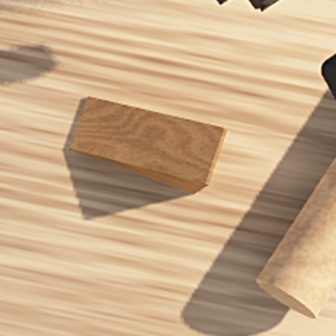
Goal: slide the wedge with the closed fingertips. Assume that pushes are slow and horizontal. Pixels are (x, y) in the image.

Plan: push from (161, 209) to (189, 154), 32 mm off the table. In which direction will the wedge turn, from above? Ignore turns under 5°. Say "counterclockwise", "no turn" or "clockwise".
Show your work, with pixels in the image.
In the image, it goes mostly up.
The center of mass is at (162, 148). Projected to the push's height, it's at (167, 143).
The push's line passes right of the center of mass.
Pushing up, right of the center of mass, turns it counterclockwise.
Answer: counterclockwise
